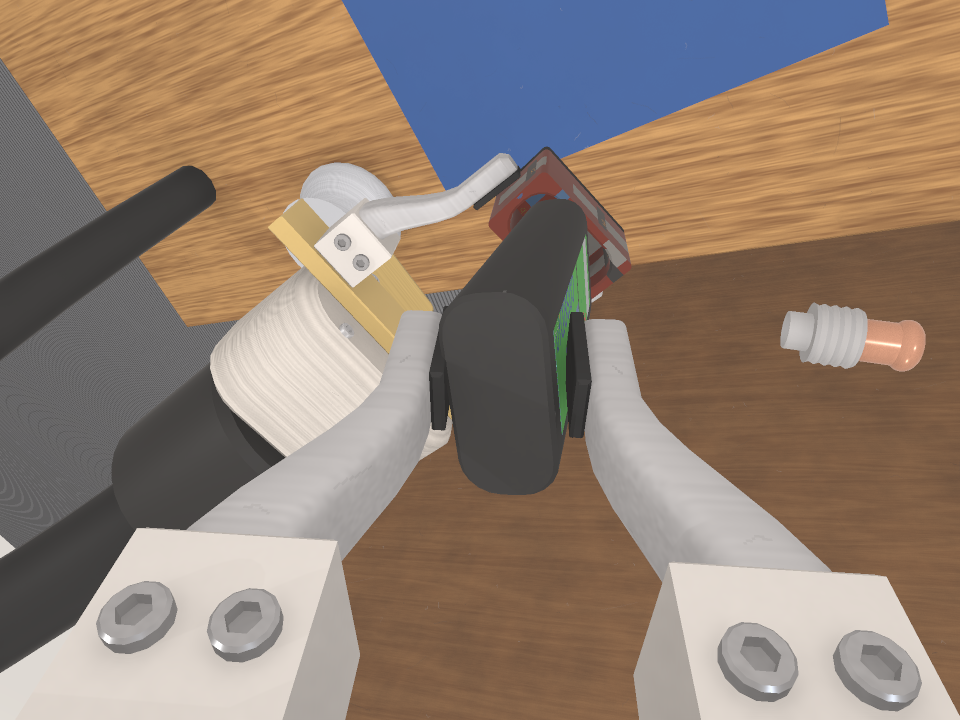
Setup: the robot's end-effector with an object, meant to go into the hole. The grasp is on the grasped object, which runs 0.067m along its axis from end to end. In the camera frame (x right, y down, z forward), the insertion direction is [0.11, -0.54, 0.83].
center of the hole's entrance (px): (560, 245)
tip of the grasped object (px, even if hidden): (558, 265)
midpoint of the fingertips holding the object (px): (511, 335)
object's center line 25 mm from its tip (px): (543, 300)
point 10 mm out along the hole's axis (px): (560, 260)
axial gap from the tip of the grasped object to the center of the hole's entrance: 32.2 mm
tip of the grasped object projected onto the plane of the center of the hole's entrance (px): (559, 215)

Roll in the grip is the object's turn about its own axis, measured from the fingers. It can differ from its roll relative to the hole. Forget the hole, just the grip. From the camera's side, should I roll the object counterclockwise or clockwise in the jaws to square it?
clockwise

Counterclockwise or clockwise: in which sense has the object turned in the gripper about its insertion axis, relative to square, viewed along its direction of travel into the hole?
Counterclockwise

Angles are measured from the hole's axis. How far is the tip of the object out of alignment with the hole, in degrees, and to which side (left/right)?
6 degrees, right

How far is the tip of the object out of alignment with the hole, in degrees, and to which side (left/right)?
6 degrees, right

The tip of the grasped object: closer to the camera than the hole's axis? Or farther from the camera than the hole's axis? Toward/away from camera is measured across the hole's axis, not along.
closer

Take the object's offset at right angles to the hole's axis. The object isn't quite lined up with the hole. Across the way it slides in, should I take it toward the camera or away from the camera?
away

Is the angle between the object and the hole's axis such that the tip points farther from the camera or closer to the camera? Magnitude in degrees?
9° farther

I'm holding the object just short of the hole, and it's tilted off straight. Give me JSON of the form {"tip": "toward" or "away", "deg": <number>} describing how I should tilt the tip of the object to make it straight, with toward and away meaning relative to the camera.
{"tip": "toward", "deg": 9}

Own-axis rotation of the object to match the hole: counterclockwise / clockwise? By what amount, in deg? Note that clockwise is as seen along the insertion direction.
37° counterclockwise
